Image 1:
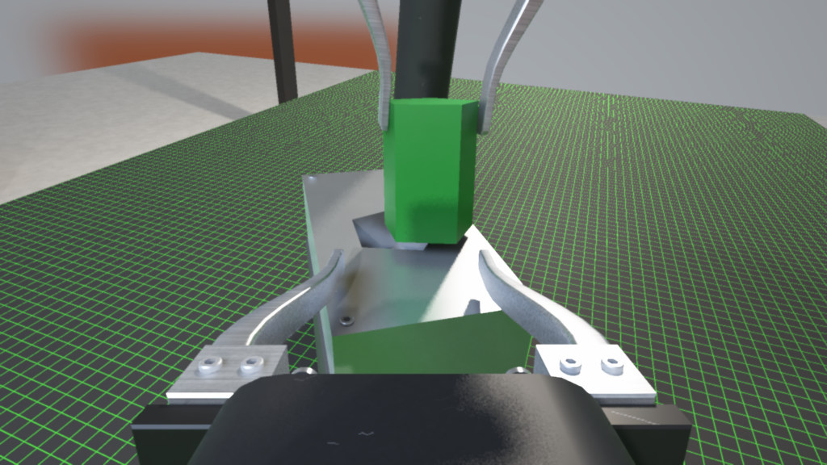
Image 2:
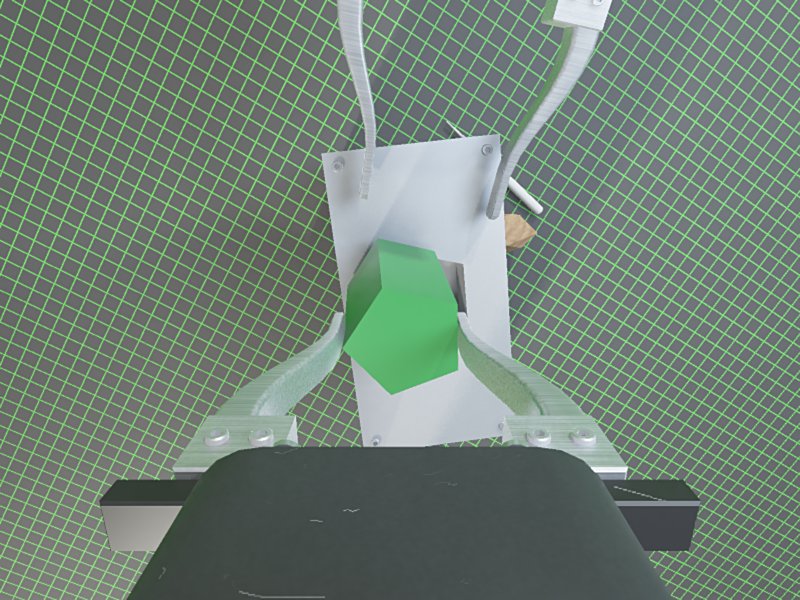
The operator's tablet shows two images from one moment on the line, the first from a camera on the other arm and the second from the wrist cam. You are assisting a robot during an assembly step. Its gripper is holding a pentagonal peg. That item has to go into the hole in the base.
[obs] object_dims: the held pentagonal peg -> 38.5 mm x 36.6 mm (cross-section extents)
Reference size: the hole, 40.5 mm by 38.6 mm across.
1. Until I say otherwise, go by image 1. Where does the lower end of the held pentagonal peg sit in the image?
x=427, y=229
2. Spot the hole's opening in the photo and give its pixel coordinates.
x=395, y=228
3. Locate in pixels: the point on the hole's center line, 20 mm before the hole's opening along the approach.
x=396, y=186
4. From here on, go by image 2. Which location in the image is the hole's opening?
x=425, y=297
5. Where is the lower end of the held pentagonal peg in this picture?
x=396, y=281
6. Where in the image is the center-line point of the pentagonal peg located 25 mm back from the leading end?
x=400, y=306
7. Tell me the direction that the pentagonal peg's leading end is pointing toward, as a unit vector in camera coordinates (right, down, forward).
[-0.07, -0.40, 0.91]
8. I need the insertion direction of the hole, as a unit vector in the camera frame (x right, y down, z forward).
[-0.07, -0.25, 0.97]
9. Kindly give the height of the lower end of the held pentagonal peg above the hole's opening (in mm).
3.3
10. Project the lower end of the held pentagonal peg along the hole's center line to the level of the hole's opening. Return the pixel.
x=395, y=279
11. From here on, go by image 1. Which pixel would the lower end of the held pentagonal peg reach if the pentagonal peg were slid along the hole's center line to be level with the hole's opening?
x=427, y=235
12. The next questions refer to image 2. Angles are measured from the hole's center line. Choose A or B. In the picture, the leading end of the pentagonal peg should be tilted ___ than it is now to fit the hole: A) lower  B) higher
A
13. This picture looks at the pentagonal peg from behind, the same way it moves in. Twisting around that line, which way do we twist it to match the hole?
Counterclockwise.
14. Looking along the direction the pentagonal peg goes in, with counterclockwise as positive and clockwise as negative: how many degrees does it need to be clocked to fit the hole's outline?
2°
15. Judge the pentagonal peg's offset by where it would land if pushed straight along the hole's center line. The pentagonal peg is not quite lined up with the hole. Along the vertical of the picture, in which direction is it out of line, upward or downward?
Upward
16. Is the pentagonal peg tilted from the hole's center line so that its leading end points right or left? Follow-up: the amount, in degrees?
0°
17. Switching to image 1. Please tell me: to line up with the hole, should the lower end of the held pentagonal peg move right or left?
Left
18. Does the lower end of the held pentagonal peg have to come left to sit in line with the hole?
Yes
